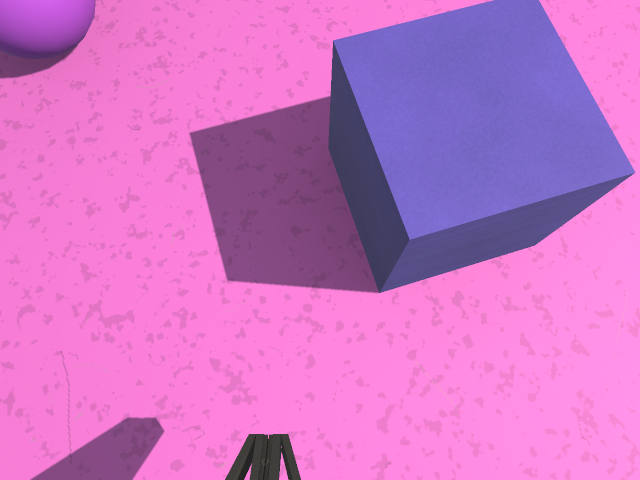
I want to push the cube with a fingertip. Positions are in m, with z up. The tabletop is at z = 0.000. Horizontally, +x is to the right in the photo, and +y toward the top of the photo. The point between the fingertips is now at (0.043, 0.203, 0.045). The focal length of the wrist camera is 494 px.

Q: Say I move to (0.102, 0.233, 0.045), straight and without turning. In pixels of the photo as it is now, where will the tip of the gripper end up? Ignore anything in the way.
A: (530, 299)

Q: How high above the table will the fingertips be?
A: 0.045 m

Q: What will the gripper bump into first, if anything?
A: Nothing
